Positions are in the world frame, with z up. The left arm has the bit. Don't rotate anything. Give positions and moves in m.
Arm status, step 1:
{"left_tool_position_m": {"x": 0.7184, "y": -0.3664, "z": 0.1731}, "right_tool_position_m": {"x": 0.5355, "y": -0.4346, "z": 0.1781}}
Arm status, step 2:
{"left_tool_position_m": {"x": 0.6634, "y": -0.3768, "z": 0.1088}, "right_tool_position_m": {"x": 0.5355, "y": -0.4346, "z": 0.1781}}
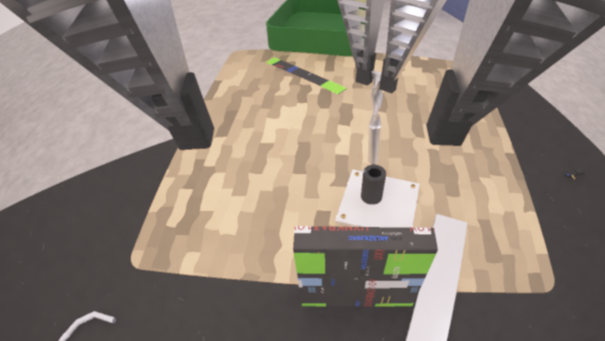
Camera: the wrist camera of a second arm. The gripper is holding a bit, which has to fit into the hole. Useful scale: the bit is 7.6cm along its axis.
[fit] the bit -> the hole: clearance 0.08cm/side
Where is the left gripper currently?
{"x": 0.6634, "y": -0.3768, "z": 0.1088}

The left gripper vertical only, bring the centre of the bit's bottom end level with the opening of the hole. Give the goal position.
{"x": 0.6634, "y": -0.3768, "z": 0.0988}

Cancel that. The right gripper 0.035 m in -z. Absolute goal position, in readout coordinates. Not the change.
{"x": 0.5355, "y": -0.4346, "z": 0.1431}
